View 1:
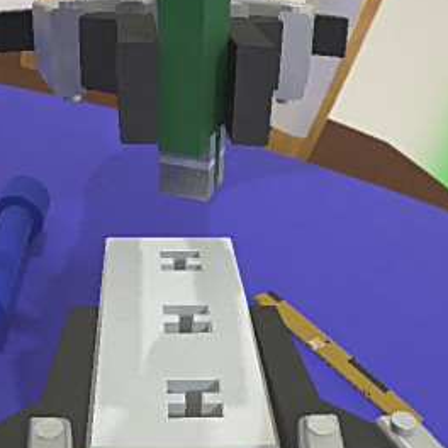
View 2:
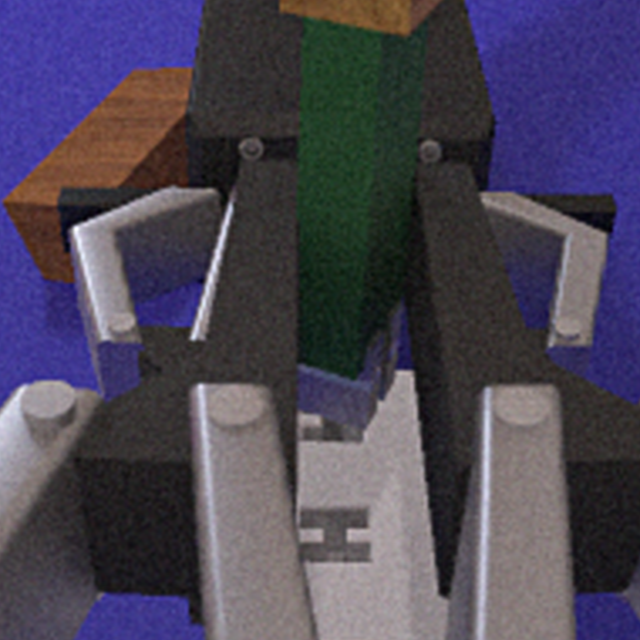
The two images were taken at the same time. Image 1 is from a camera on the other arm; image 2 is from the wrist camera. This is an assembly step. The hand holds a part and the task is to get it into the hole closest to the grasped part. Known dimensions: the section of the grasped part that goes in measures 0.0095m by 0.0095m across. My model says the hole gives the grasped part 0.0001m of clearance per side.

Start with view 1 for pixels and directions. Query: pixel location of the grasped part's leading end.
[192, 187]

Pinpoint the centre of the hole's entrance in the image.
[186, 317]

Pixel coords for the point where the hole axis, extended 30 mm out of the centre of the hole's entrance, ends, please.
[193, 190]

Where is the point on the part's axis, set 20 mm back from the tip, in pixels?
[194, 87]

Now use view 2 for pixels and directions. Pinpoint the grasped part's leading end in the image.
[344, 397]

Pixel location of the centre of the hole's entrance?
[335, 533]

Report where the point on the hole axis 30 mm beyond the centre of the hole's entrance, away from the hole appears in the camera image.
[344, 375]

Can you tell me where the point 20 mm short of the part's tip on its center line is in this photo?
[353, 262]

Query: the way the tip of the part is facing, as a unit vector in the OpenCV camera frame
[-0.02, 0.88, 0.47]

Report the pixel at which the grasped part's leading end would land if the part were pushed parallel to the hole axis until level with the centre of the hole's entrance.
[335, 550]

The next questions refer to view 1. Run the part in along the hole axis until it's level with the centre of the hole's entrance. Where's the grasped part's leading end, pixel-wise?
[185, 309]

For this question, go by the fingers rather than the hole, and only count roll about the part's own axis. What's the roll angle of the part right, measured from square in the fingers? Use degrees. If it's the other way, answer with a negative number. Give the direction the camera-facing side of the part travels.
-24

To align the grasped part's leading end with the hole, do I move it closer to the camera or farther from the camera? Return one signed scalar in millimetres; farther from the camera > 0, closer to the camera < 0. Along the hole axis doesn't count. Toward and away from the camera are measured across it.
-3

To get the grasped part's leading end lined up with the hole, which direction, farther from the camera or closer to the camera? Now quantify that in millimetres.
3 mm closer

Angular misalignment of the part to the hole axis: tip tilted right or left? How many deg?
1° right

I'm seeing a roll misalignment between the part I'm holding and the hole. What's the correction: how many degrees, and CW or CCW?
24° CCW

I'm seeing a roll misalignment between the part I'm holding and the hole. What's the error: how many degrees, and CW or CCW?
24° CW

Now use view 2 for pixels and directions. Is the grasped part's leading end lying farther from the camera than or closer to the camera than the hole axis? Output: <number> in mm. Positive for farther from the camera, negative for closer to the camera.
-3
